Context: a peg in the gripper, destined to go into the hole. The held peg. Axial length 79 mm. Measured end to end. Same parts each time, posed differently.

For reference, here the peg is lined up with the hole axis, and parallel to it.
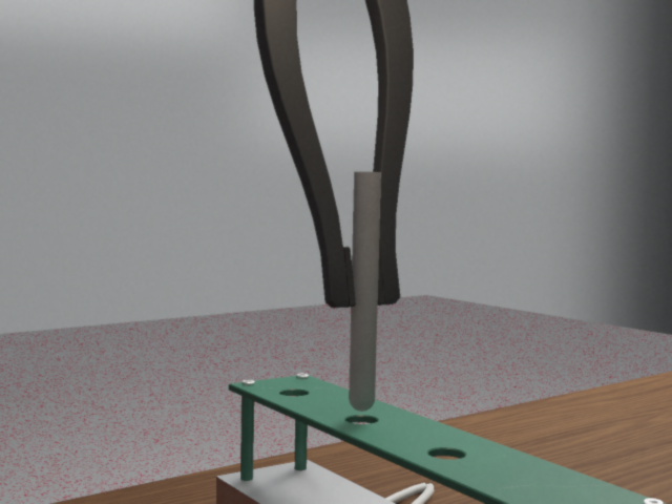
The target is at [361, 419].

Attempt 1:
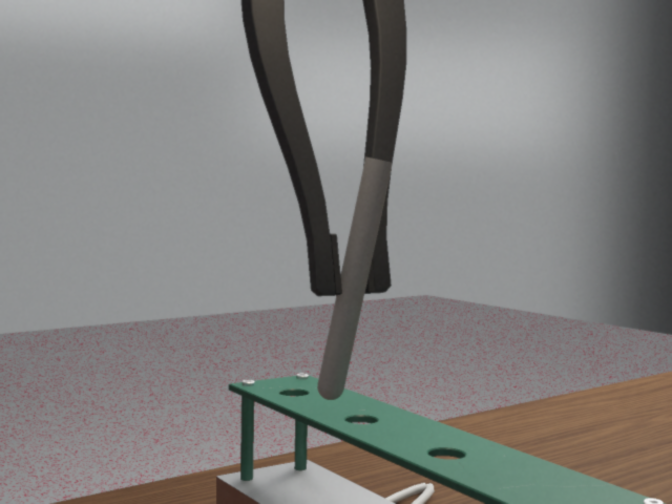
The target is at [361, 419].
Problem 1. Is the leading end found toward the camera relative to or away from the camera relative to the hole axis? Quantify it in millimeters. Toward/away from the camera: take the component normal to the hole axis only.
toward, 6.5 mm
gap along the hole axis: 8.0 mm

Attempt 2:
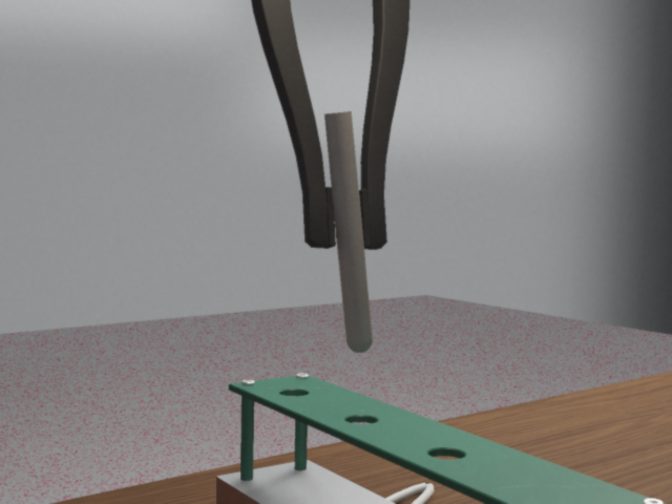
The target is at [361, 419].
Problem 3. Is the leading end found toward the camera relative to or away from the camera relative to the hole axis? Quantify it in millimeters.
away, 1.5 mm
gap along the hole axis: 22.2 mm

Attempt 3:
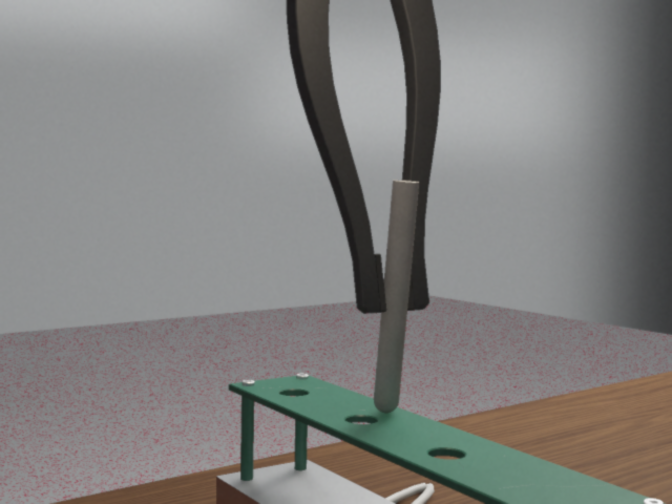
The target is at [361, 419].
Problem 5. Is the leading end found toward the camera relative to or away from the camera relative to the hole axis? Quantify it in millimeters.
away, 9.3 mm
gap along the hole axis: 0.2 mm

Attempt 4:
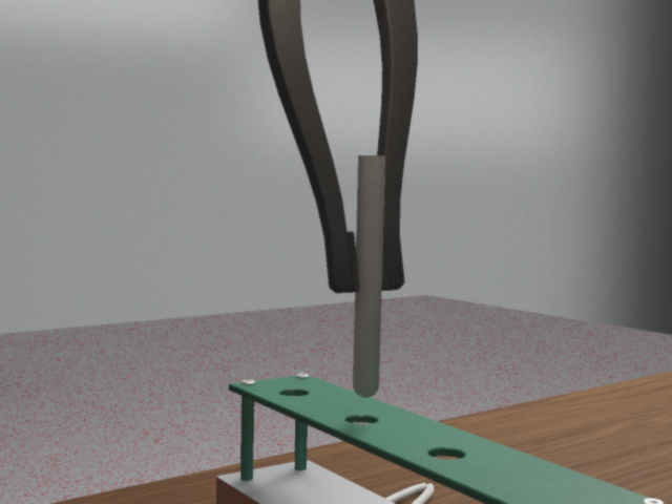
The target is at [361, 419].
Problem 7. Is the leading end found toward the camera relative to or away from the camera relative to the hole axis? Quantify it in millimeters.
toward, 2.2 mm
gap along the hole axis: 8.0 mm

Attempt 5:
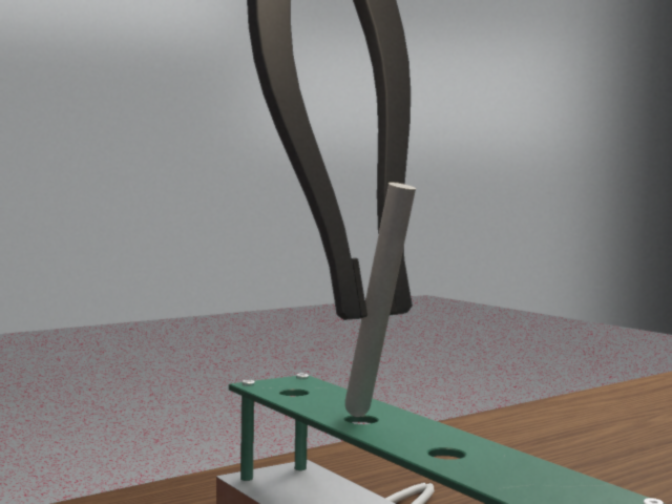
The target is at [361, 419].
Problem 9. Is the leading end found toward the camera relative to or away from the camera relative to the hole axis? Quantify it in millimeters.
away, 3.5 mm
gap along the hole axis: 0.3 mm

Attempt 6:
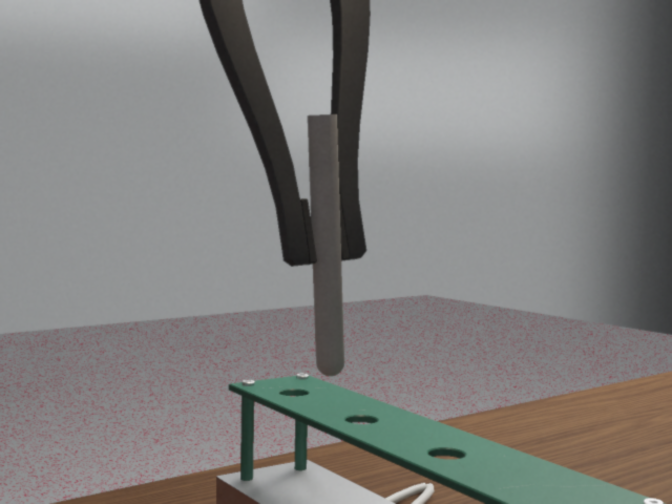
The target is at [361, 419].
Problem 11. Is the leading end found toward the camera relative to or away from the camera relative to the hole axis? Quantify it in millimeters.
toward, 22.7 mm
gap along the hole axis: 19.4 mm

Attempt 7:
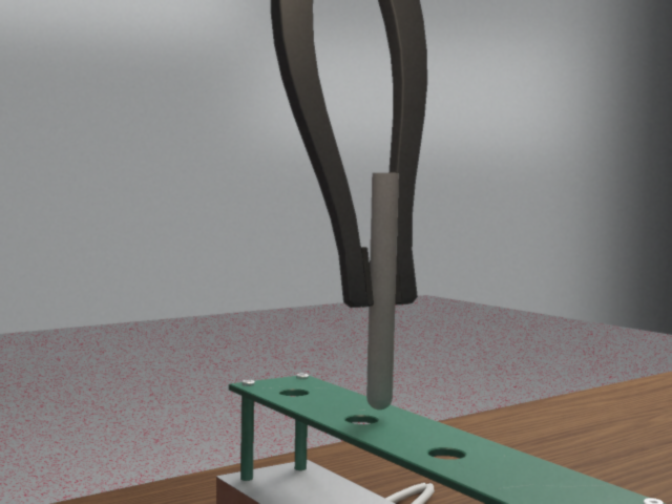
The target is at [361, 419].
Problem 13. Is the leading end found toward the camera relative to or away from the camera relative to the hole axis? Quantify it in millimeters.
away, 3.2 mm
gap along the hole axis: 2.7 mm
